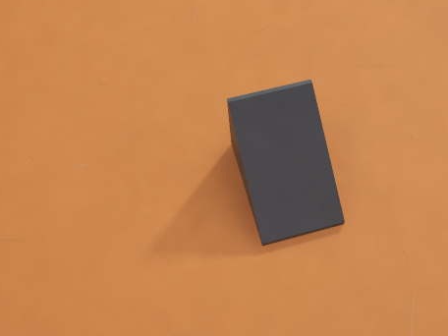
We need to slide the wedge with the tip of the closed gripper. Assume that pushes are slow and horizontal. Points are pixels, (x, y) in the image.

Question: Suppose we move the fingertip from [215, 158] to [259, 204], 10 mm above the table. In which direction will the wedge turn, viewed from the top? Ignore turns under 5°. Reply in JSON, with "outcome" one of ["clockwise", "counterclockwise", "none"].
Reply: {"outcome": "counterclockwise"}
